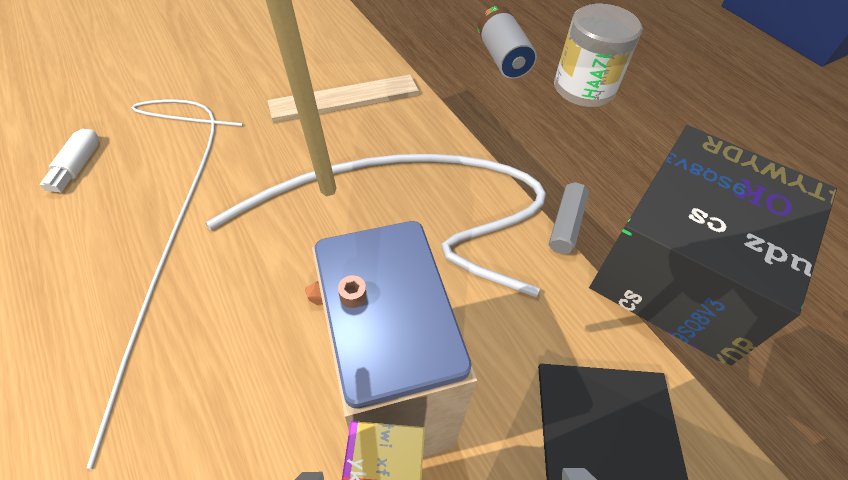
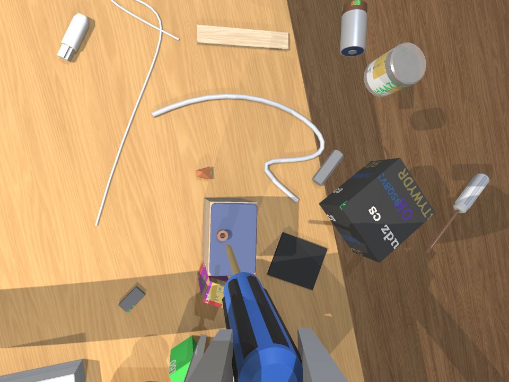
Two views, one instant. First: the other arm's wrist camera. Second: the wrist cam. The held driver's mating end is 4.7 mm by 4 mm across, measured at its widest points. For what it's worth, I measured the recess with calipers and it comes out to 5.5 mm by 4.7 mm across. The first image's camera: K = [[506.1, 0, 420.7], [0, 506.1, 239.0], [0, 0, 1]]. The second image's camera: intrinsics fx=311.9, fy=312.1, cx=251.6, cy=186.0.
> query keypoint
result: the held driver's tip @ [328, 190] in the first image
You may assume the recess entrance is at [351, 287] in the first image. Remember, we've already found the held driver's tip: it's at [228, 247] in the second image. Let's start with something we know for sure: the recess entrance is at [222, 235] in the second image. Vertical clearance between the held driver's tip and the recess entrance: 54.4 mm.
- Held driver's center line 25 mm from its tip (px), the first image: [312, 127]
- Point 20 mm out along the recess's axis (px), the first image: [347, 257]
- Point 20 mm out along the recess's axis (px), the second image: [225, 239]
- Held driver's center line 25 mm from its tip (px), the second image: [231, 256]
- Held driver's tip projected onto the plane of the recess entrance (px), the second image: [220, 235]
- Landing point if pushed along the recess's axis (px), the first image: [345, 288]
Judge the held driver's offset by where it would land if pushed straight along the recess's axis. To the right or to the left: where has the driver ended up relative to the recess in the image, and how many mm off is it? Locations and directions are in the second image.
To the left, 2.5 mm
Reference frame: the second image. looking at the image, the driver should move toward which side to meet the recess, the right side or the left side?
the right side
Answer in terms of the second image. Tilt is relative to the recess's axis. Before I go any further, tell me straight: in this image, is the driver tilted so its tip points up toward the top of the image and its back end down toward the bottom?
Yes
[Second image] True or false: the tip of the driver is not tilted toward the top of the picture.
False
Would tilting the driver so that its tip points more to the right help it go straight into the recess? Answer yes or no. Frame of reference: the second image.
no
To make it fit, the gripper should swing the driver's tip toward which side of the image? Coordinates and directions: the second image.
Left
